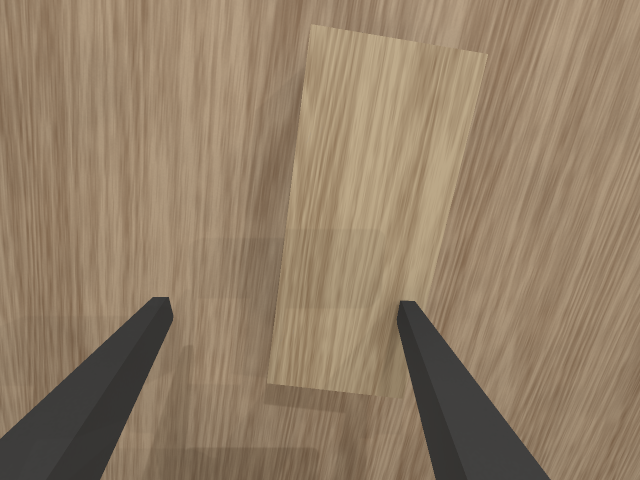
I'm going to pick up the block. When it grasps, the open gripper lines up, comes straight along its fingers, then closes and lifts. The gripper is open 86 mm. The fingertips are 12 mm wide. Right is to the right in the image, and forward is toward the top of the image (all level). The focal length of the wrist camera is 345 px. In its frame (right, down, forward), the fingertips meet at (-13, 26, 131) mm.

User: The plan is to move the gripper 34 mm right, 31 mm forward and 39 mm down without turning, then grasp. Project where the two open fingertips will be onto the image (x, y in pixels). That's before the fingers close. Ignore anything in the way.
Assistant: (270, 207) and (454, 210)

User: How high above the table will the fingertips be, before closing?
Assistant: 8 mm

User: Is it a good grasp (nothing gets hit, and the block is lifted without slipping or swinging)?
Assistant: Yes
